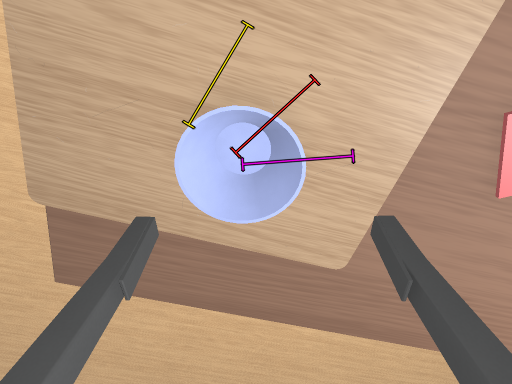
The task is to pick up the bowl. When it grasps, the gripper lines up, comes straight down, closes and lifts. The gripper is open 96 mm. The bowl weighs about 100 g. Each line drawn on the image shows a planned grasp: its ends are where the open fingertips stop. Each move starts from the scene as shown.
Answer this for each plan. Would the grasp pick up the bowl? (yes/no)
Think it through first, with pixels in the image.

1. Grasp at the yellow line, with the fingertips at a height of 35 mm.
Open fingertips: (188, 124) and (247, 24)
Way in: a finger hits the bowl at (184, 131).
Answer: no

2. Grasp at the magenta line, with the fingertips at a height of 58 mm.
Open fingertips: (242, 164) and (353, 156)
Way in: clear.
Between the pads: nothing. They close 5 mm short of it.
Answer: no
